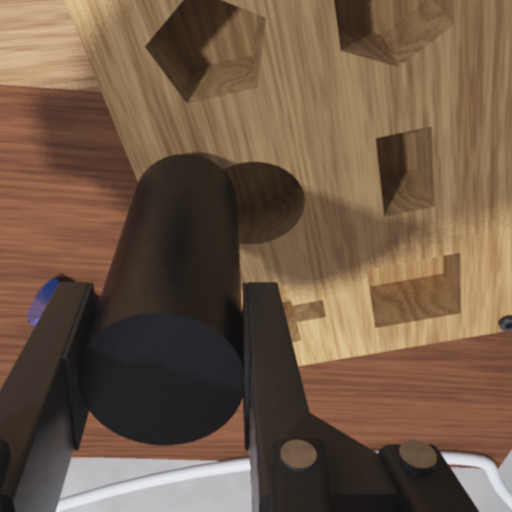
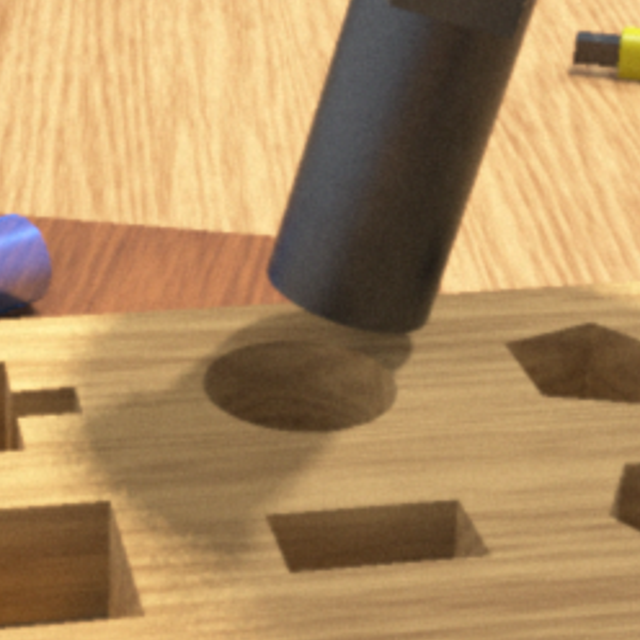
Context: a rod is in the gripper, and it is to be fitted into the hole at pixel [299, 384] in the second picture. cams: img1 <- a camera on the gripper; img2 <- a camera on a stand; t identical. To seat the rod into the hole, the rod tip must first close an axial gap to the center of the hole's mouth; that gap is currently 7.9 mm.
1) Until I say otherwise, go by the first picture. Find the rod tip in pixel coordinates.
[185, 202]
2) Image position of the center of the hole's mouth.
[251, 205]
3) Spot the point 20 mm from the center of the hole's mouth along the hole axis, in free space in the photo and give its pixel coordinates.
[256, 250]
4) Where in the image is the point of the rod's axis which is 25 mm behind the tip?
[180, 244]
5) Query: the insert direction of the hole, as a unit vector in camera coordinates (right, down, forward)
[-0.03, -0.61, 0.79]
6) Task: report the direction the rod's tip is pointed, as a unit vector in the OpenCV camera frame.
[0.00, -0.40, 0.92]
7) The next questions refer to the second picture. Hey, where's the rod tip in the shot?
[347, 292]
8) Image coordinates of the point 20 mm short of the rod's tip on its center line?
[381, 187]
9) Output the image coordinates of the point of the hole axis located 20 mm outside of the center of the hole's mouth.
[305, 274]
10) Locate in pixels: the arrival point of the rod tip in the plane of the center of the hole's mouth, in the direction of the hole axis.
[345, 333]
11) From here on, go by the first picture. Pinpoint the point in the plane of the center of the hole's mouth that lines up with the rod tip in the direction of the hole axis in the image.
[186, 185]
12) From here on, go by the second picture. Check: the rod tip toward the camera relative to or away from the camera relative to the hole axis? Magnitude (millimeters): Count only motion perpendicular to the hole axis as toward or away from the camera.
19.8 mm away
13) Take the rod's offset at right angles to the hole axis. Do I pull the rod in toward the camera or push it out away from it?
Pull it in toward the camera, 19.8 mm.
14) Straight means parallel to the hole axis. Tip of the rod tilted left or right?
Left
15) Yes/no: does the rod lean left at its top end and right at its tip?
no
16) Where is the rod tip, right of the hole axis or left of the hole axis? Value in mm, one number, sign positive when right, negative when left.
7.1
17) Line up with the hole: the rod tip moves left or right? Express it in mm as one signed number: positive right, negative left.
-7.1
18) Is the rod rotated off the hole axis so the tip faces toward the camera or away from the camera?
Toward
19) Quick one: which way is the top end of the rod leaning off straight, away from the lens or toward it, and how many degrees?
Away from the lens, 2°
